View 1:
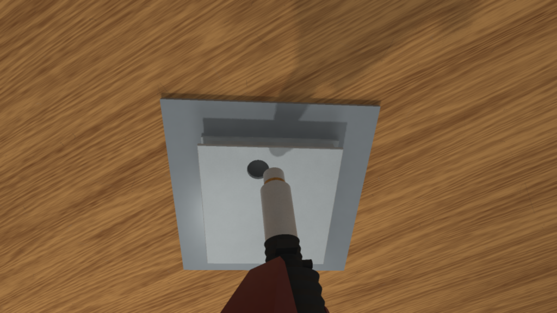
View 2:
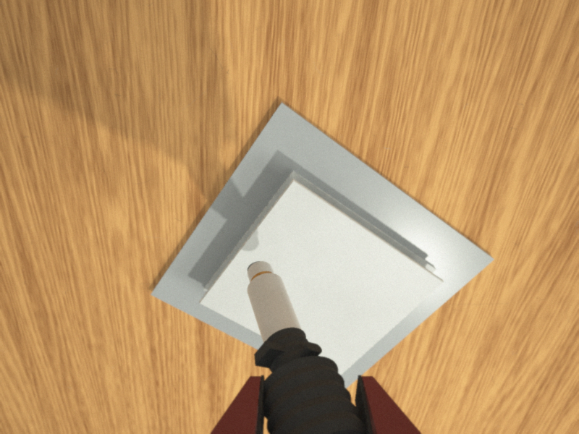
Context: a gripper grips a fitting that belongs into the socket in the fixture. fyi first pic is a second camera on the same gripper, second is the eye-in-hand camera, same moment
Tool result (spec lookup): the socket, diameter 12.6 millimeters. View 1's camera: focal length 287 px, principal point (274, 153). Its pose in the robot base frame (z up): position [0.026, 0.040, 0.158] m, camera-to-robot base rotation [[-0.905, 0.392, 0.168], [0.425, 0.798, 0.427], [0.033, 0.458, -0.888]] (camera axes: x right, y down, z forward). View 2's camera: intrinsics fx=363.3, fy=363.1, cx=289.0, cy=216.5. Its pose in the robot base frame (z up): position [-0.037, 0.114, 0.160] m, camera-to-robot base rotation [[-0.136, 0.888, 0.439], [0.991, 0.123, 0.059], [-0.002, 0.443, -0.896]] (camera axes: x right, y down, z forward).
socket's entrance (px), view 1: (258, 169)
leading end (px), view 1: (273, 174)
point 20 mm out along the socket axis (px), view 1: (257, 189)
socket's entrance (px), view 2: (259, 272)
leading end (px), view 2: (259, 270)
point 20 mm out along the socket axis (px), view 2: (256, 299)
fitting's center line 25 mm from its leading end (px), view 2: (274, 312)
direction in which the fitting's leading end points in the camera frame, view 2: [-0.29, -0.53, 0.80]
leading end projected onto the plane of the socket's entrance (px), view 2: (261, 255)
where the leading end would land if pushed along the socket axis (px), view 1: (272, 162)
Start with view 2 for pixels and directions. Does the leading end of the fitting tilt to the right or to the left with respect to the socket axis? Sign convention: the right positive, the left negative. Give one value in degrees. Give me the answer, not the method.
-18
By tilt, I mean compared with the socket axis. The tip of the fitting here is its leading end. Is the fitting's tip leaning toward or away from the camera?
It's leaning toward the camera.
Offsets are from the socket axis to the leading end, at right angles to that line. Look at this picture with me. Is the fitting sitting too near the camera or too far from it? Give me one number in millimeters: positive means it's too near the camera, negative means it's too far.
+9 mm
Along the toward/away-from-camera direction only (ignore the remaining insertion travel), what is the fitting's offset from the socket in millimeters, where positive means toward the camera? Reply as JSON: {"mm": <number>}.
{"mm": 9}
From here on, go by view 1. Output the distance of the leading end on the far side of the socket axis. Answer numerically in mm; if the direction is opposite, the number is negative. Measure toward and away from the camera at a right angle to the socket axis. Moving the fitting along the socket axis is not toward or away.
-4
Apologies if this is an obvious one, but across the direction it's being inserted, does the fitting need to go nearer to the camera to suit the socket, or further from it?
further
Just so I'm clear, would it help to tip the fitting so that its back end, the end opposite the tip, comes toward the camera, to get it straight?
Yes
